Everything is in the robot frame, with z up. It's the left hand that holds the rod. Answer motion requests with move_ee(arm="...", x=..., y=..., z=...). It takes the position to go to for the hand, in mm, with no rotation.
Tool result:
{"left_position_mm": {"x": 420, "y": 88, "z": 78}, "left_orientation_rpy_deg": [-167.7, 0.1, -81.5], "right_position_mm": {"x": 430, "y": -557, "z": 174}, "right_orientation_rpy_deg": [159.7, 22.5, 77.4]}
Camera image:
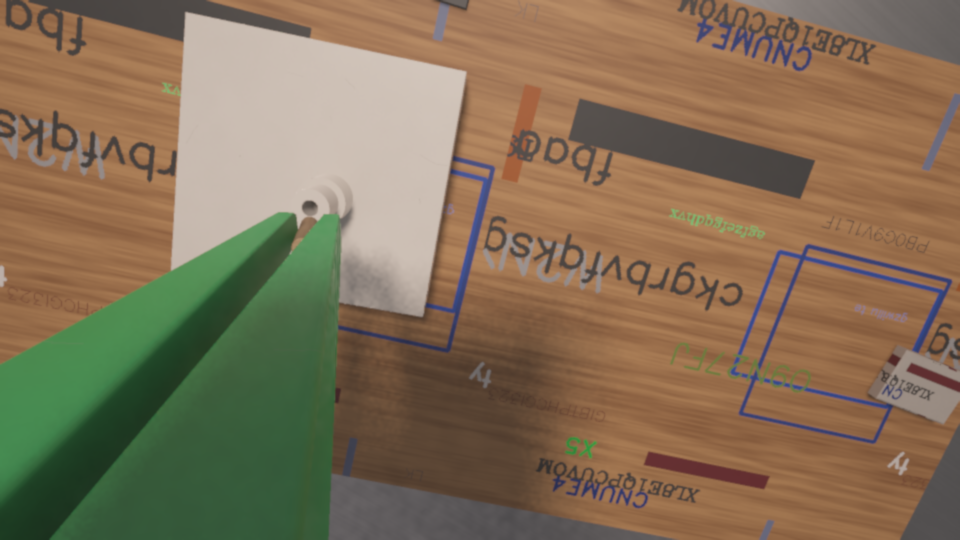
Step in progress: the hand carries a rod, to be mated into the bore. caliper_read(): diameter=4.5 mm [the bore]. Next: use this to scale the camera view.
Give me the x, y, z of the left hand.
{"x": 420, "y": 88, "z": 78}
